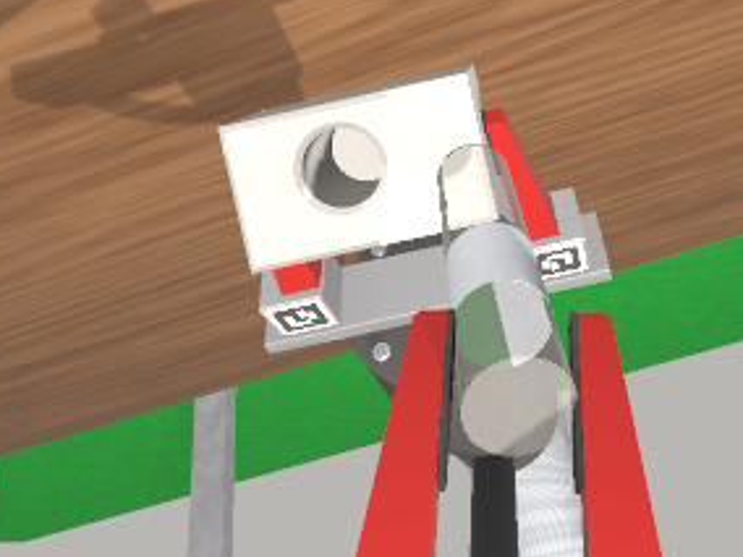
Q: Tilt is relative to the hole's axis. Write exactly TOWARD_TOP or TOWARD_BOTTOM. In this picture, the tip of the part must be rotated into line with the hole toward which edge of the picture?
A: TOWARD_BOTTOM

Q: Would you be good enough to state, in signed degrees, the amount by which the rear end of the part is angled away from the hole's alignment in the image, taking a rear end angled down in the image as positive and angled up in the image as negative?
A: +14°

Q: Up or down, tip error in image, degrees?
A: Up 14°

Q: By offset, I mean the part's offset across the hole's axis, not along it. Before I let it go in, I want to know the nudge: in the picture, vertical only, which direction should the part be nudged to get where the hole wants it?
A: Down

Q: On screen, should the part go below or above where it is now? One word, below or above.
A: below

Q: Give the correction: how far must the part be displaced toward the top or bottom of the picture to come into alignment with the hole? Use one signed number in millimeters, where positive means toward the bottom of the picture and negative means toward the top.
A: +1.1 mm

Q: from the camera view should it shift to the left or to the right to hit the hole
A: to the left

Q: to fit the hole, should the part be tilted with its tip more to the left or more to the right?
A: right

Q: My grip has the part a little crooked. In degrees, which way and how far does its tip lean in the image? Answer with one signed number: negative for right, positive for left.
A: 8°

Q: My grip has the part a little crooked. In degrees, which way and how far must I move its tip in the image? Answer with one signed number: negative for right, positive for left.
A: -8°
